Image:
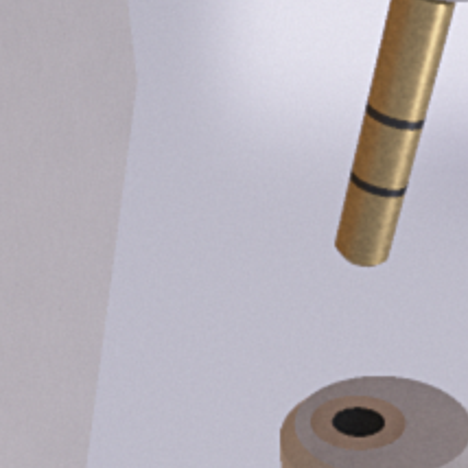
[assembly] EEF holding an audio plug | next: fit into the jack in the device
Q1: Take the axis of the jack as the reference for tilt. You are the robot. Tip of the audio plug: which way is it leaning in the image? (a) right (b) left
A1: b
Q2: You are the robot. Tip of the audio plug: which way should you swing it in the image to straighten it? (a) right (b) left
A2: a
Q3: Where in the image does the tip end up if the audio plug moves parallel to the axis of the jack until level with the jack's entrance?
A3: (357, 419)
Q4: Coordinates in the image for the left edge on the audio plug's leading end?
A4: (340, 252)
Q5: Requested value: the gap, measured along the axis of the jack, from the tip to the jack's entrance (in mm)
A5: 22.3
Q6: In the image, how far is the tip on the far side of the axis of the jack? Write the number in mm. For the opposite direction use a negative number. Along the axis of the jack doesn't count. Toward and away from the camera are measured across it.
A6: 0.6
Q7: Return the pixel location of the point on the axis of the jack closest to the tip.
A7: (361, 259)
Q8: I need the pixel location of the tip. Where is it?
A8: (359, 257)
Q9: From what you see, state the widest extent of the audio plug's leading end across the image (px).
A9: 39
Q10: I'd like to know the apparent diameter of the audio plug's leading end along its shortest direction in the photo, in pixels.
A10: 18
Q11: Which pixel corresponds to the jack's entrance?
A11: (358, 422)
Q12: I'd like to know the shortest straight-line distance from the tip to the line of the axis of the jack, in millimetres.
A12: 0.6
